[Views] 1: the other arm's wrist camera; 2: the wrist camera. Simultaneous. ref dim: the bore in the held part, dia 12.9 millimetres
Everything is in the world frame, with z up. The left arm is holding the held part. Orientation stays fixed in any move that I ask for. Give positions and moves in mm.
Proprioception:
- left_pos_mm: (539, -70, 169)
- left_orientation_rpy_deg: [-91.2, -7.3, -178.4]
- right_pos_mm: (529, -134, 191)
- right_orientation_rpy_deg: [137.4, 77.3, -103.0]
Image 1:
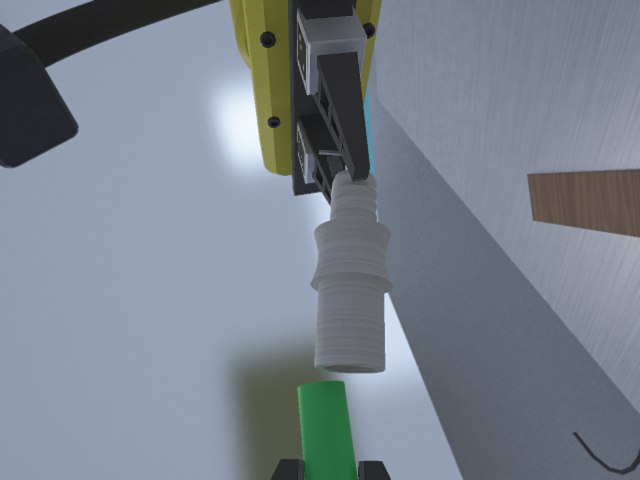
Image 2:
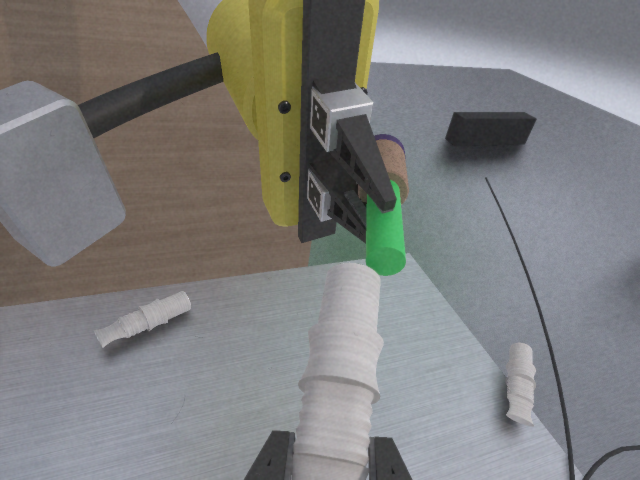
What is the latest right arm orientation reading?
[137.4, 77.3, -103.0]
